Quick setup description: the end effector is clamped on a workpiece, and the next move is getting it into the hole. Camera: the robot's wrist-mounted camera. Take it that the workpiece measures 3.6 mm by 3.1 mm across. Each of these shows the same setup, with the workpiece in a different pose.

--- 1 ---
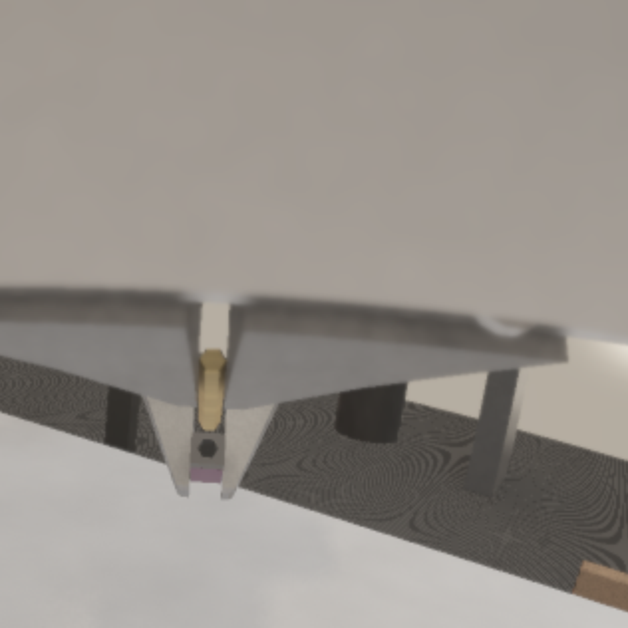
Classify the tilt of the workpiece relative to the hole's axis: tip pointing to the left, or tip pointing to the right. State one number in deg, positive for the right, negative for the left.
0
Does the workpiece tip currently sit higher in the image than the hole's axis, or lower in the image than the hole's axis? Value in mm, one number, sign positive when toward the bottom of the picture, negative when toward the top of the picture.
0
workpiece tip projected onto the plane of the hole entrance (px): (207, 448)

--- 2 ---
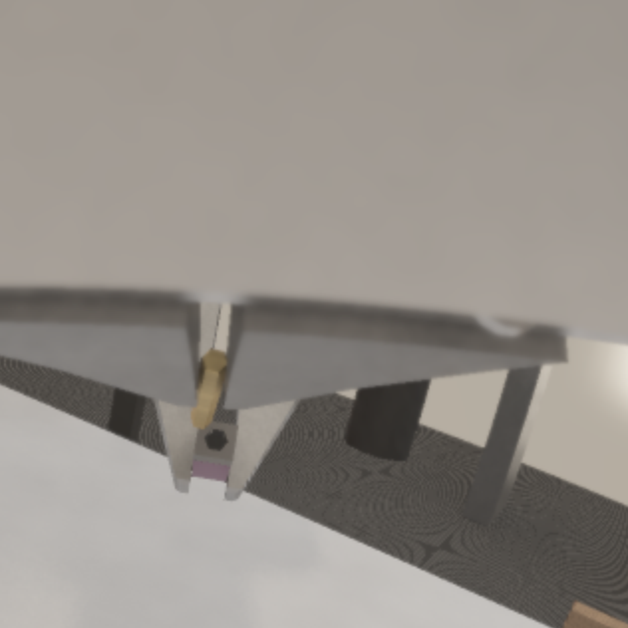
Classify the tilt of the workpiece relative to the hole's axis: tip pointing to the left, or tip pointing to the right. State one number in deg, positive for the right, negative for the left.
-2
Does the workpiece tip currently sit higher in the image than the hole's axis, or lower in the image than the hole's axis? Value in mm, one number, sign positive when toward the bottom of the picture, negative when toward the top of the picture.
-3
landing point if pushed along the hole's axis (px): (200, 424)

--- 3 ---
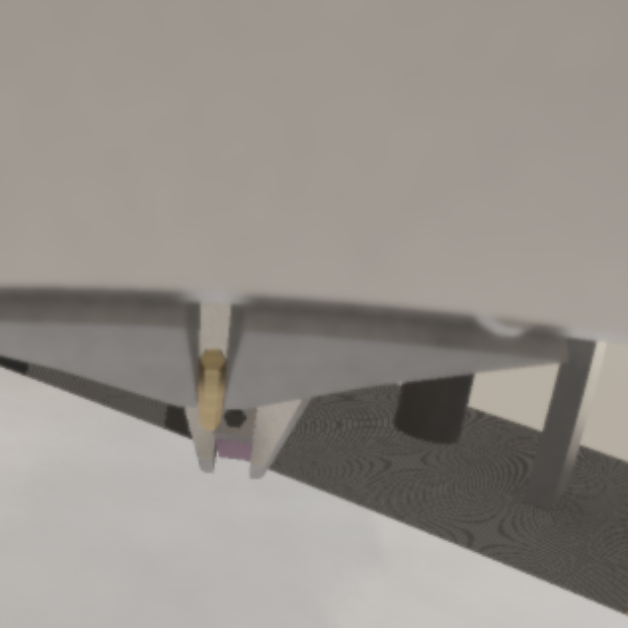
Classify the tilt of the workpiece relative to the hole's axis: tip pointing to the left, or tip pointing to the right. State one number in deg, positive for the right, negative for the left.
-4
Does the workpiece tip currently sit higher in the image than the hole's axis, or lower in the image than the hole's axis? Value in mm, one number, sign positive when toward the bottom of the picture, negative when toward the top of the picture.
1
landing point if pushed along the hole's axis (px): (210, 425)

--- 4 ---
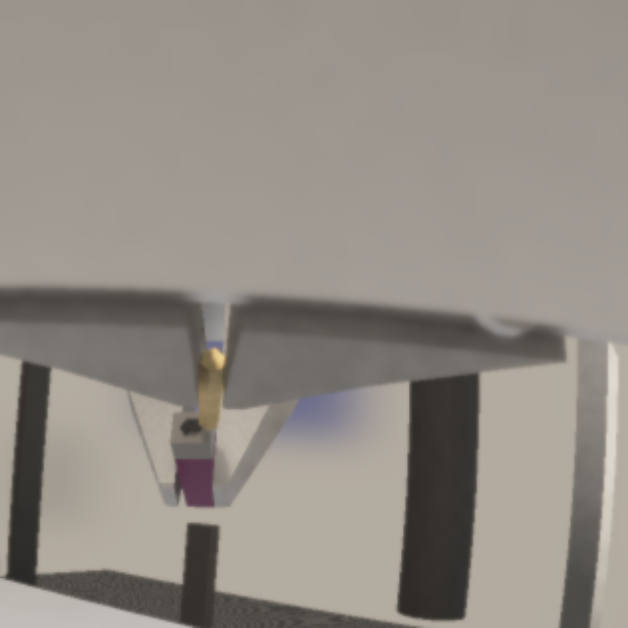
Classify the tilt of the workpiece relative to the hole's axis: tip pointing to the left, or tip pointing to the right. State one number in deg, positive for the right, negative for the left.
-3
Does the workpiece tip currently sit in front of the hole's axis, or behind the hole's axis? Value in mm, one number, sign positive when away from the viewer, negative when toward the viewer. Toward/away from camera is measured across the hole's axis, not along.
-1
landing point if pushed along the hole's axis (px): (210, 429)

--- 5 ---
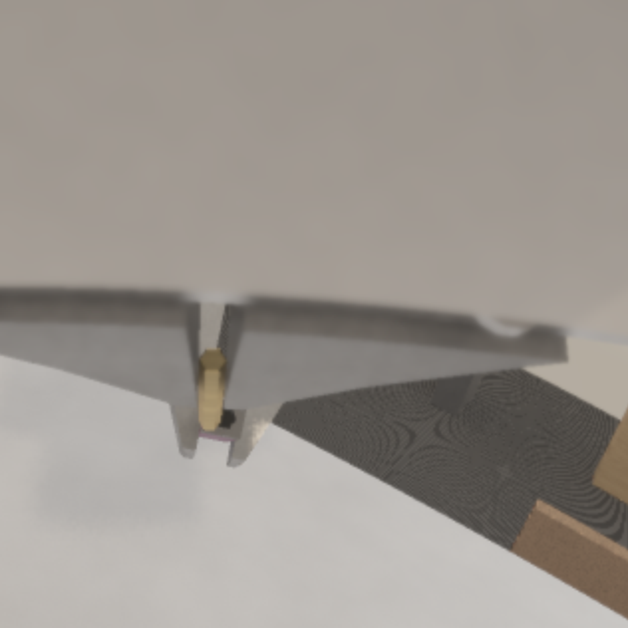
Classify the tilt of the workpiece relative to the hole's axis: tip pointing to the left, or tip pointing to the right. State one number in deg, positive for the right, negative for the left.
4
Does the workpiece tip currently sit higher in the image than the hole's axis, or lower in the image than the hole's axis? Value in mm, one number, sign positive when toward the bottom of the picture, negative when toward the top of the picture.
1
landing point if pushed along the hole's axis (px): (206, 422)

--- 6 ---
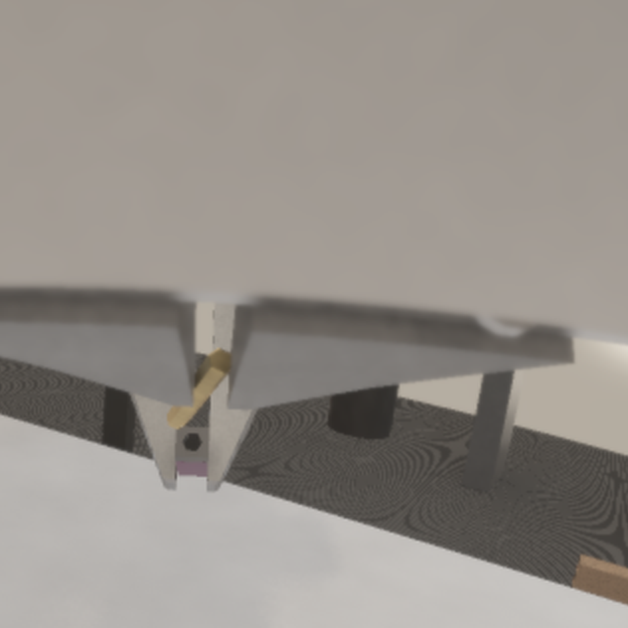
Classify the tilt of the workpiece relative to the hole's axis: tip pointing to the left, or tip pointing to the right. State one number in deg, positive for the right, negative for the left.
-12
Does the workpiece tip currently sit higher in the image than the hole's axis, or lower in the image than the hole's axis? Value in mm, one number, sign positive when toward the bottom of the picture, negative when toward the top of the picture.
2
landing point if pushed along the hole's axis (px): (180, 451)

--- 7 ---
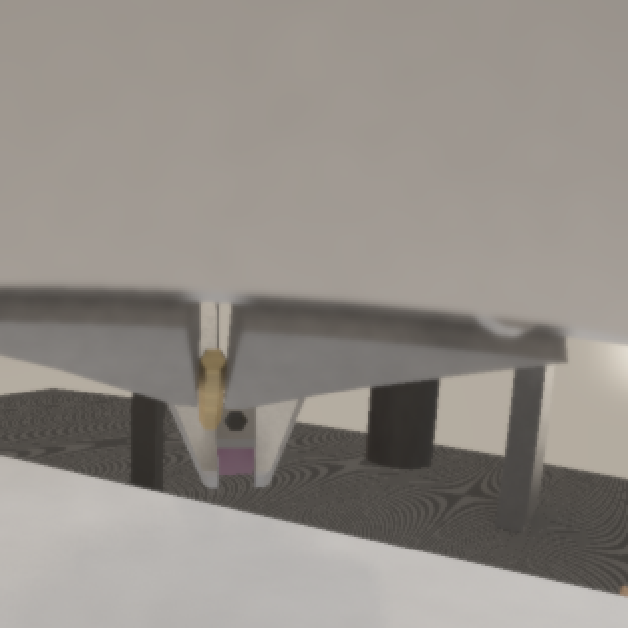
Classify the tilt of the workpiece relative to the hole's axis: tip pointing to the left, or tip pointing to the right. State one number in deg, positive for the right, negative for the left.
-3
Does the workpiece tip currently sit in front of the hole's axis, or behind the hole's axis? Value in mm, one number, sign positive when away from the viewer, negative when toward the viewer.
0
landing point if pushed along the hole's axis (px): (209, 421)

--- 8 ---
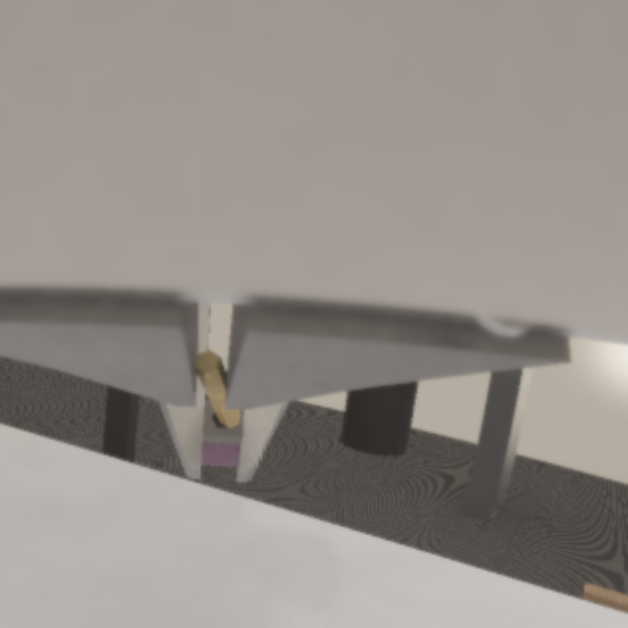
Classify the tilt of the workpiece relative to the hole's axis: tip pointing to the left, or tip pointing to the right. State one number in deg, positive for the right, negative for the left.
7
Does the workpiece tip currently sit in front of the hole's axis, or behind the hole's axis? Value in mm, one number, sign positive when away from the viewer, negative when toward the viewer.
0
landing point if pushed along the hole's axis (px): (229, 421)
